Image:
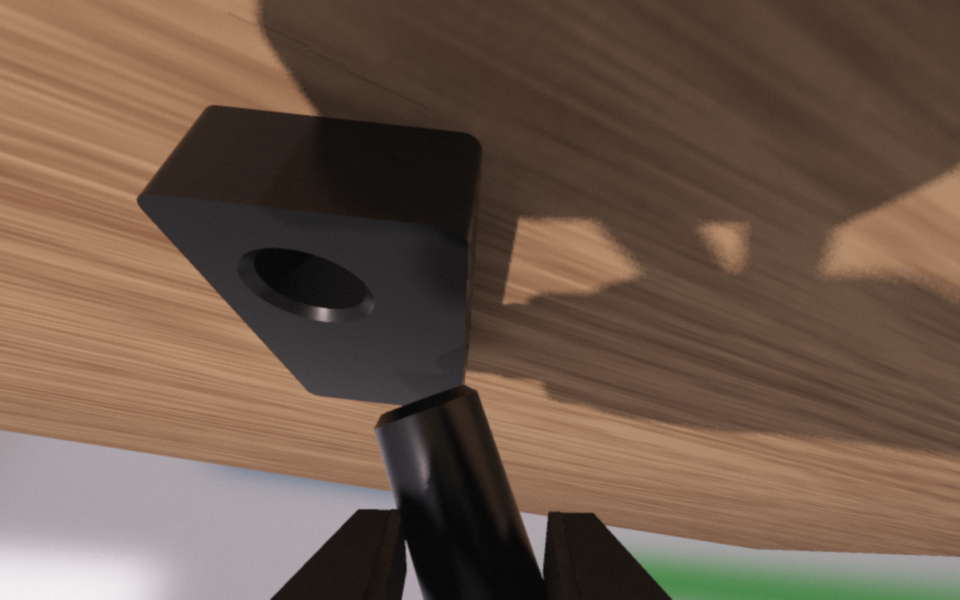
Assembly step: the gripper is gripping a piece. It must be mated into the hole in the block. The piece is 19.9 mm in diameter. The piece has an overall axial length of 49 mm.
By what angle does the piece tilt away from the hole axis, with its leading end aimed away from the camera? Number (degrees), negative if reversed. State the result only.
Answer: -11

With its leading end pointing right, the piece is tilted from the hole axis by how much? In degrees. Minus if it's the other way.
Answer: -30

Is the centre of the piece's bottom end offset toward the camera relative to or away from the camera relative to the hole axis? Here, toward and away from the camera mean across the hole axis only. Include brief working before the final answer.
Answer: Leading end at (423, 399), hole at (308, 290)
Gap along the axis ≈ 14.5 mm
Pushed straight in, it lands at (435, 330)
Its miss has a component of 8.4 px away from the camera
Scale that way ≈ 2.39 px/mm
Offset = 8.4 / 2.39 = 3.5 mm
Answer: away

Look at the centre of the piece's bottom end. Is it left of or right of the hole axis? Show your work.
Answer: Leading end at (423, 399), hole at (308, 290)
Gap along the axis ≈ 14.5 mm
Pushed straight in, it lands at (435, 330)
Its miss has a component of 133.1 px right
Scale that way ≈ 5.29 px/mm
Offset = 133.1 / 5.29 = 25.2 mm
Answer: right
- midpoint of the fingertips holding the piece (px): (475, 540)
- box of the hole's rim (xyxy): [249, 255, 363, 317]
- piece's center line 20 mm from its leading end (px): (458, 508)
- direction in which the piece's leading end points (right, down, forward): [-0.34, -0.92, 0.20]
